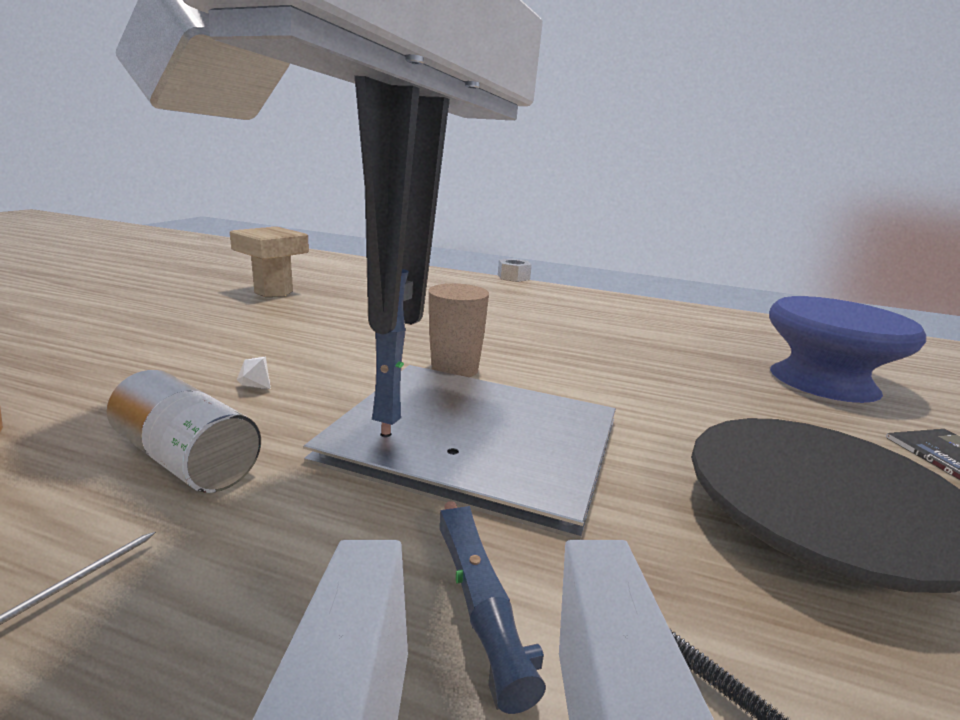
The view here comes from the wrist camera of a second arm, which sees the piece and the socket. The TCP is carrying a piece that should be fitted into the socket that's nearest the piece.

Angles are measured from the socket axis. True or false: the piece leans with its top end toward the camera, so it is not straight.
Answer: False
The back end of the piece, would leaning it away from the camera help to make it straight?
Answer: No
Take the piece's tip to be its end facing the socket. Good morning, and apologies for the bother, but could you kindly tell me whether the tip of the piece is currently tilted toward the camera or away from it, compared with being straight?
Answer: Toward
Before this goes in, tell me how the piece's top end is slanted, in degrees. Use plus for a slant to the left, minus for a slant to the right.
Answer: -2.3°
